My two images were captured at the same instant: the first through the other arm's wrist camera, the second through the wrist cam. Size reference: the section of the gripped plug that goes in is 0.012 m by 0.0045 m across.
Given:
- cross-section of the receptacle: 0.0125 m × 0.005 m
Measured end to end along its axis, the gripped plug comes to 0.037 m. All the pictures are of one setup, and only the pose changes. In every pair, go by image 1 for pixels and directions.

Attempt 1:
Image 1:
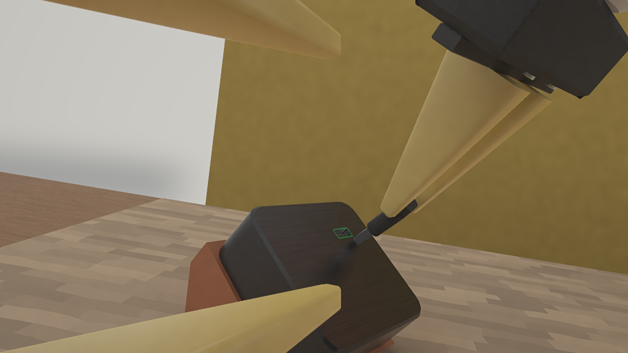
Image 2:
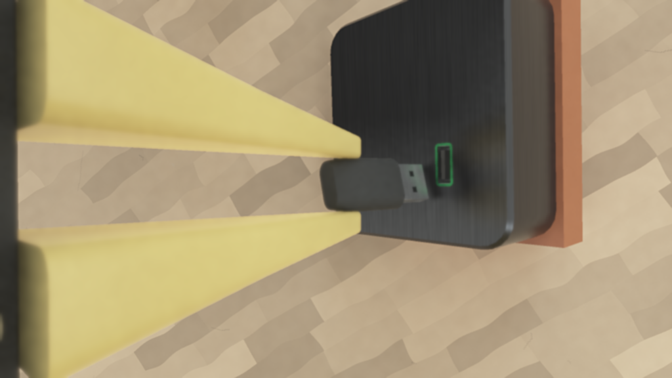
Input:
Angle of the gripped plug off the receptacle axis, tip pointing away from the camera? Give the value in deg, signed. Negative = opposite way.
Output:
4
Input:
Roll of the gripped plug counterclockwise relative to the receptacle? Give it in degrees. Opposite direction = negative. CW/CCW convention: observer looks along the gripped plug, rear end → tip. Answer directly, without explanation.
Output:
16
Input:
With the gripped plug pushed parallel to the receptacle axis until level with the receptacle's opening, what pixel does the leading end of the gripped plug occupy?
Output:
(356, 242)
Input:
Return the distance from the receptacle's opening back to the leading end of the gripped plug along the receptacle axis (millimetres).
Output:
3.2 mm

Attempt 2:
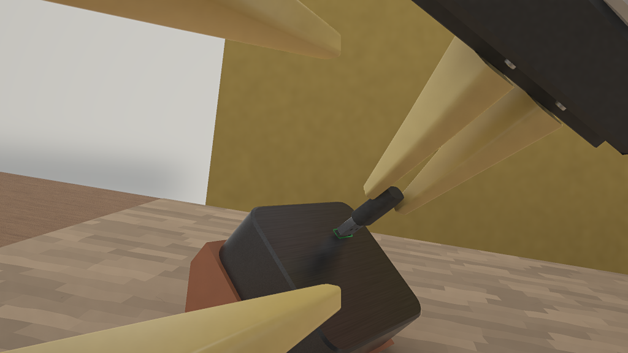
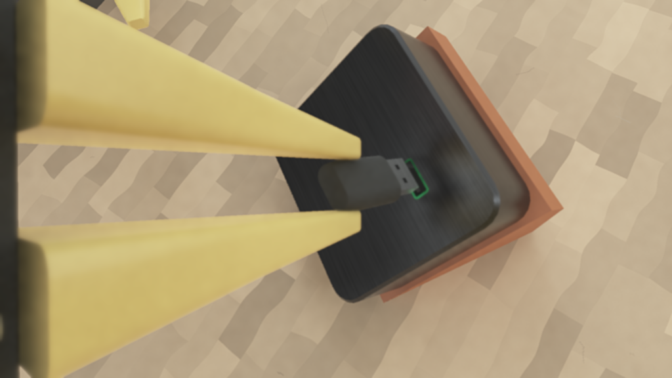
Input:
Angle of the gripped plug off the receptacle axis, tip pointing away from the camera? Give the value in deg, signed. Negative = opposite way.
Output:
-1
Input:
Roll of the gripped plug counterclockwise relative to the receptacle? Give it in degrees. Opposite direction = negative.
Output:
-1
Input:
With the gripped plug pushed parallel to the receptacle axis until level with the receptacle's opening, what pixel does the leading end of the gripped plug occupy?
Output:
(341, 234)
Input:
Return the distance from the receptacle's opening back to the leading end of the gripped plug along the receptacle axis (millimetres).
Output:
2.3 mm
